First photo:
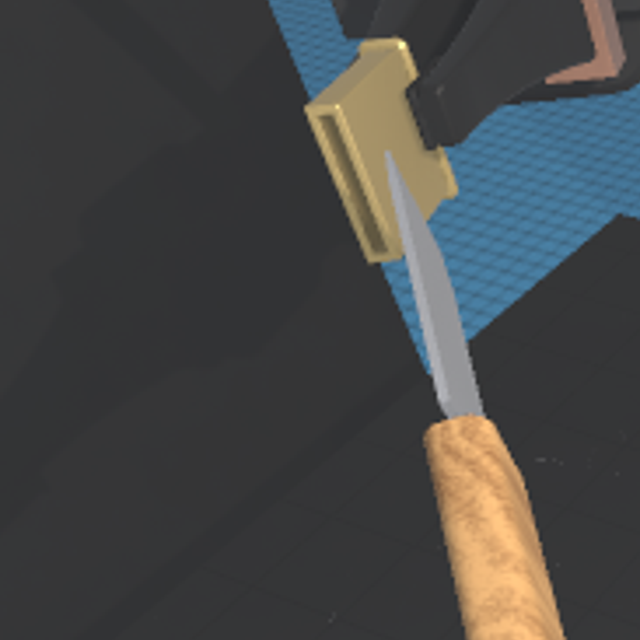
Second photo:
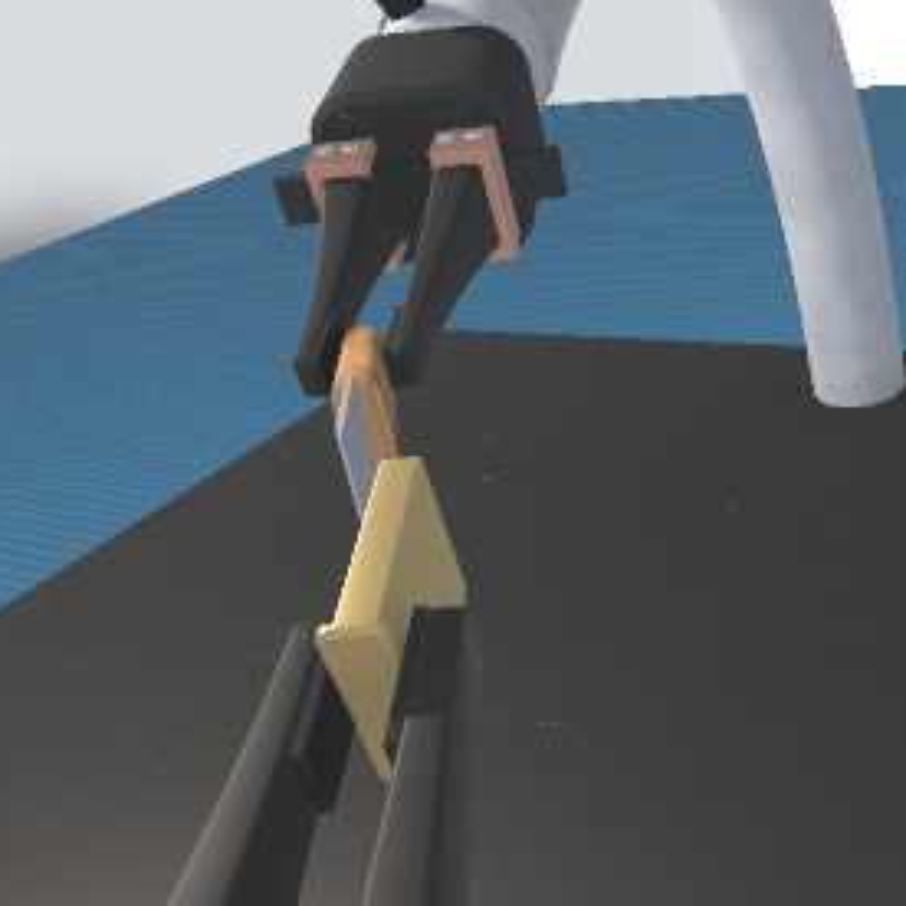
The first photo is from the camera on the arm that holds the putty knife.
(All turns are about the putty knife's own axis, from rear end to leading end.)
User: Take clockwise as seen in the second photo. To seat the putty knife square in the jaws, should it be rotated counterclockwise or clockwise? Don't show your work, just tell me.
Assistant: Clockwise
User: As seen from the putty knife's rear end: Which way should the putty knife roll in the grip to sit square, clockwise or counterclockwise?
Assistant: Counterclockwise
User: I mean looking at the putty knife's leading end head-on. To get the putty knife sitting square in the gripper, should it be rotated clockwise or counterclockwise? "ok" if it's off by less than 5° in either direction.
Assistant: ok
